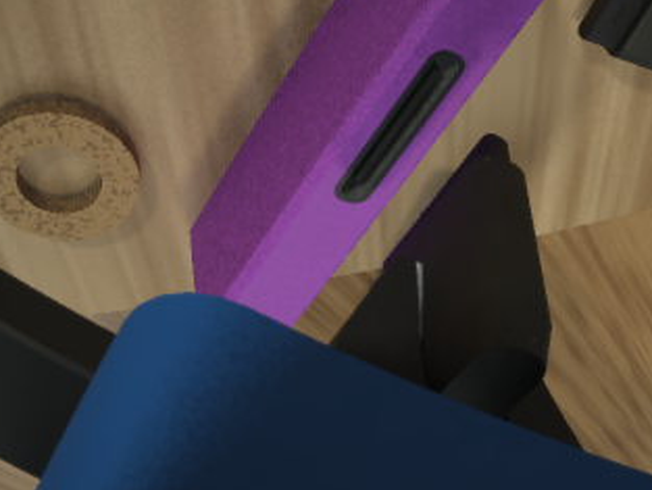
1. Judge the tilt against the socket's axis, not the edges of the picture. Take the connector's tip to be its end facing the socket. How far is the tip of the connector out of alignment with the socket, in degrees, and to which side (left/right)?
12 degrees, right

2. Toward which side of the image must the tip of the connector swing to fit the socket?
Left

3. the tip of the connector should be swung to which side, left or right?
left

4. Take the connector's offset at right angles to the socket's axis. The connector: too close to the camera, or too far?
Too far

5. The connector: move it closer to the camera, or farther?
Closer

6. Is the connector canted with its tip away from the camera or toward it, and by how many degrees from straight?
Tip away from the camera, 15°

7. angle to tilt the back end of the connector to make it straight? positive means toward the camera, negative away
-15°

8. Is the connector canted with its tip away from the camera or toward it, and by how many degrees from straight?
Tip away from the camera, 15°

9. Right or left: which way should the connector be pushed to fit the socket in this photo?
It should be pushed to the left.

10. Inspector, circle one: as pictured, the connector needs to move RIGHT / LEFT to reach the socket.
Left

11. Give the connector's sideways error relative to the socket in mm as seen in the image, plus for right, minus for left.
+2 mm
